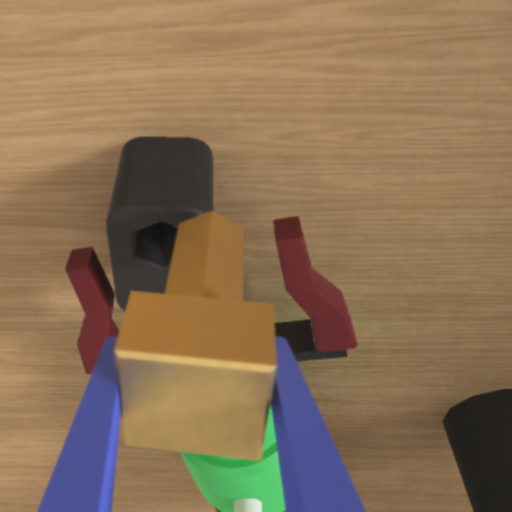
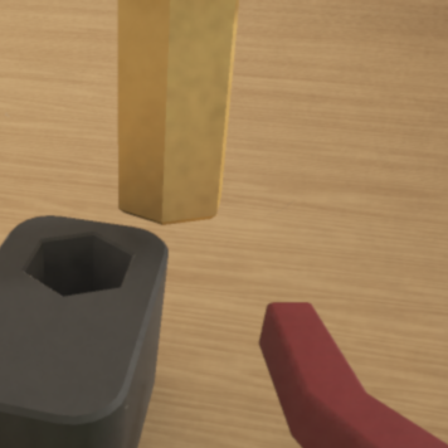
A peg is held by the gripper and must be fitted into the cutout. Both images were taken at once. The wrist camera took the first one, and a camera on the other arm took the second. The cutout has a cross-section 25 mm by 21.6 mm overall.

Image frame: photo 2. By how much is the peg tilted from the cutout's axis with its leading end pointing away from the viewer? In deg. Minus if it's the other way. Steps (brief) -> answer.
If it were straight, the peg would be seen about 61° from end-on
It's seen about 70° from end-on
Its rear end leans 70 - 61 = 9° away from the viewer, so its leading end points toward the viewer
Final answer: -9

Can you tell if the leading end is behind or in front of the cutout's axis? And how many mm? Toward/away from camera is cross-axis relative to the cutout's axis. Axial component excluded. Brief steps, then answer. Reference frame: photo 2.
Photo 2: leading end at (170, 207), cutout at (79, 261)
Photo 1: leading end at (210, 238), cutout at (162, 246)
Let g be the gap along the axis, d the offset away from photo 2's camera, and s the offset to the right in photo 2
s ≈ 19.7 mm
In photo 2 it looks 12.0 mm out along the axis: 0.82 g + 0.56 d - 0.05 s = 12.0
In photo 1 it looks -4.0 mm out along the axis: 0.74 g - 0.65 d - 0.19 s = -4.0
Solving: g = 8.8 mm, d = 10.4 mm
Final answer: 10.4 mm behind
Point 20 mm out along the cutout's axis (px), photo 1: (157, 290)
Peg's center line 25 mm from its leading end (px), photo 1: (205, 290)
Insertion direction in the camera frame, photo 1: [0.04, -0.65, 0.76]
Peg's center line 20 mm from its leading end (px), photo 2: (174, 114)
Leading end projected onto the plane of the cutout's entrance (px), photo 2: (167, 240)
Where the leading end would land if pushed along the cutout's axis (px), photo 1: (210, 220)
